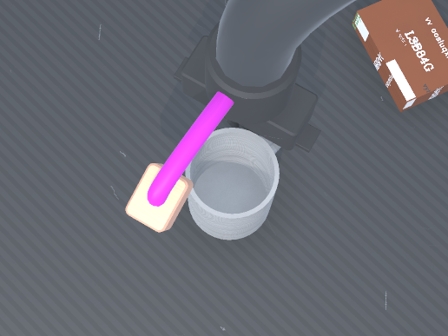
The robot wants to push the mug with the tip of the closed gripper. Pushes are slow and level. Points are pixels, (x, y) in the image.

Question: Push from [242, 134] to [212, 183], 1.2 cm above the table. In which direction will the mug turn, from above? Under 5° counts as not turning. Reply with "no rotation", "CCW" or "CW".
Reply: CCW

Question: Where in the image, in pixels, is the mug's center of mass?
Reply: [235, 182]

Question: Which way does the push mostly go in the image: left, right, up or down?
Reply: down
